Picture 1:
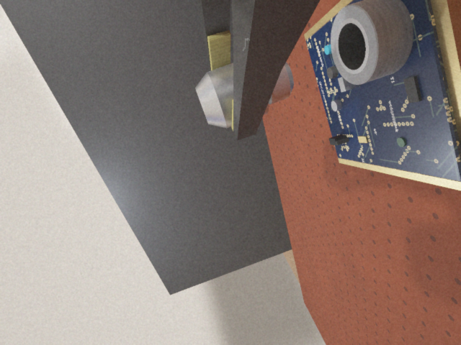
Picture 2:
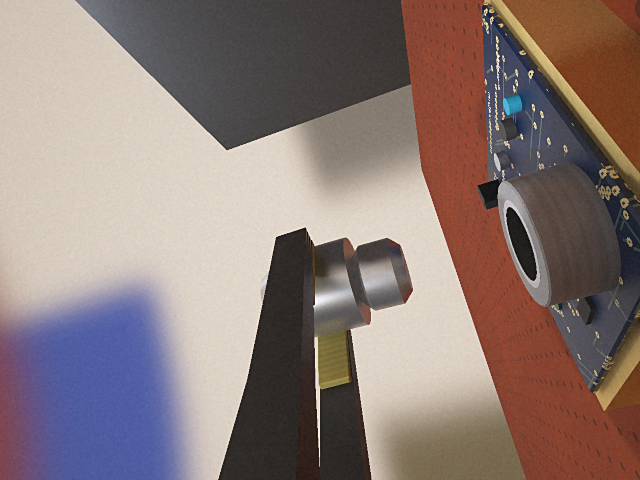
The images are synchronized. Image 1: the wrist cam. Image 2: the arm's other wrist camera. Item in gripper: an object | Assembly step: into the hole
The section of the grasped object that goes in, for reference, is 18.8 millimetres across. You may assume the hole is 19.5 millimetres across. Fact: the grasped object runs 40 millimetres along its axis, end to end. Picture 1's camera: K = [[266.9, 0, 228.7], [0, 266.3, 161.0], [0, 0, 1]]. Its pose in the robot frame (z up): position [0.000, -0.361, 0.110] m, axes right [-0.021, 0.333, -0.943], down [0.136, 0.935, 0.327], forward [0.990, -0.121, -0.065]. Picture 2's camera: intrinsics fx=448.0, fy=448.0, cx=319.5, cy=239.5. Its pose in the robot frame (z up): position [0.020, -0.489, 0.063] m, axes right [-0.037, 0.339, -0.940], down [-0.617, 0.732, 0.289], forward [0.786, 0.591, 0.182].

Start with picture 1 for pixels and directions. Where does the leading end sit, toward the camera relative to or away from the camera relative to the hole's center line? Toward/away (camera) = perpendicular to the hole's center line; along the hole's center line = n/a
away
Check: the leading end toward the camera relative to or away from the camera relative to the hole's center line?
away
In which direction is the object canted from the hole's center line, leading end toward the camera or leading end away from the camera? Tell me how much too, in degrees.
toward, 2°
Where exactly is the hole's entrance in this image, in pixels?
(351, 47)
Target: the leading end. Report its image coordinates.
(287, 75)
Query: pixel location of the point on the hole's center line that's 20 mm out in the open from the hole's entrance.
(308, 61)
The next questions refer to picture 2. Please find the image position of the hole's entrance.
(520, 243)
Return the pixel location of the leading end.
(406, 267)
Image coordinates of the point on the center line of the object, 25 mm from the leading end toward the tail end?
(321, 290)
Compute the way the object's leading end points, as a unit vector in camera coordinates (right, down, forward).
[0.94, -0.27, -0.22]
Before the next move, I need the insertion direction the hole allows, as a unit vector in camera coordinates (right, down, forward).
[0.94, -0.29, -0.18]
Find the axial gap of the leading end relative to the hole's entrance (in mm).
29.1 mm
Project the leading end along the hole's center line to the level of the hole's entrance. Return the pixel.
(514, 236)
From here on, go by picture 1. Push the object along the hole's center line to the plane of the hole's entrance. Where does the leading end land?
(347, 55)
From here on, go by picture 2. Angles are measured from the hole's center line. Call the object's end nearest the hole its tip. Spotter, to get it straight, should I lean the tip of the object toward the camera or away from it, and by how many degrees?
Away from the camera, 2°
